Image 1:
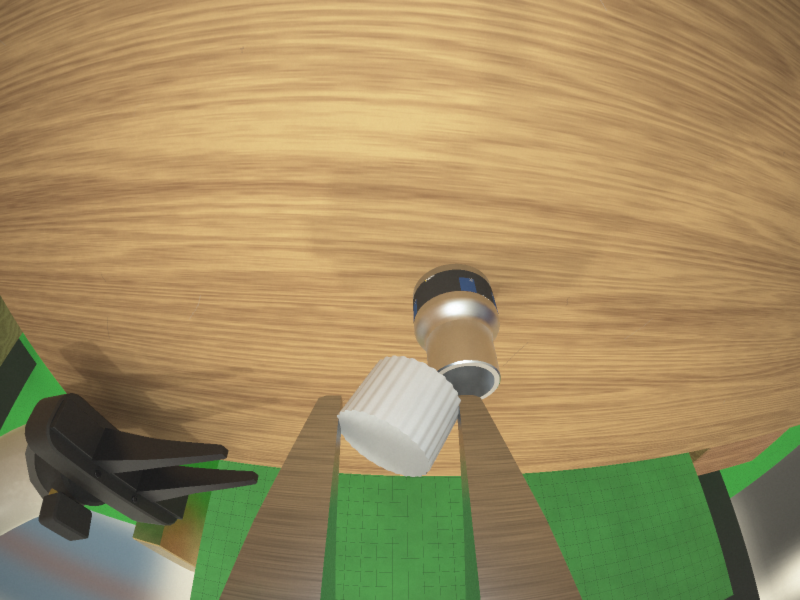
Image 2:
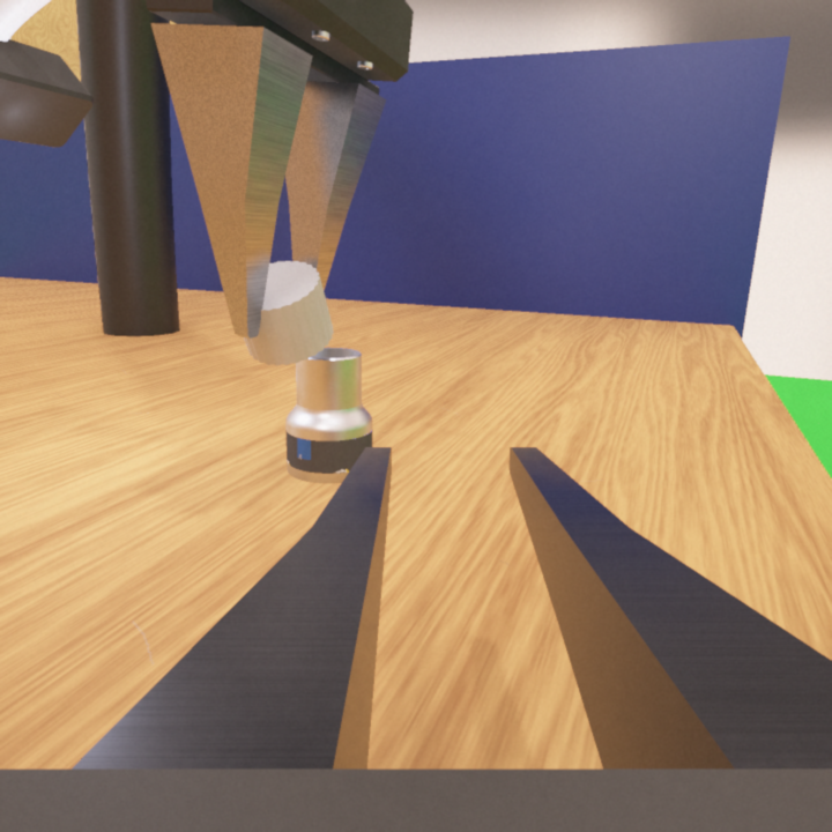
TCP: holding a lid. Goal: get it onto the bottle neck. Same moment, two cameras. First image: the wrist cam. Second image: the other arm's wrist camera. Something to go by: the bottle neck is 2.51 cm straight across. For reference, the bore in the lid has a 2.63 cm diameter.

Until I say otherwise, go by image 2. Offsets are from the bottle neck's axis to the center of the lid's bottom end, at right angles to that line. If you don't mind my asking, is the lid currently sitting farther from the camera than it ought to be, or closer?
closer
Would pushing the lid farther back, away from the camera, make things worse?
No
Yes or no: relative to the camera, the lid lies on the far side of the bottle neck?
No
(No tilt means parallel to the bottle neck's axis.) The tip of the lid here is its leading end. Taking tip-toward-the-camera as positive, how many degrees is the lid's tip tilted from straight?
-26 degrees
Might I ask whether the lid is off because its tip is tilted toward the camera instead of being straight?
No
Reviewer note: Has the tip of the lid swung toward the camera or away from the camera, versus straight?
The tip has swung 26° away from the camera.
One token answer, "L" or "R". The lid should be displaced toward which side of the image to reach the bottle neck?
R
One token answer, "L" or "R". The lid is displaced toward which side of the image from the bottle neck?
L
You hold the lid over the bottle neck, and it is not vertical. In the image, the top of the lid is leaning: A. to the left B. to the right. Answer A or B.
A
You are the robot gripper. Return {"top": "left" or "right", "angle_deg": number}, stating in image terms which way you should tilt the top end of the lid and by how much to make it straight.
{"top": "right", "angle_deg": 13}
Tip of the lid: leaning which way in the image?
Right
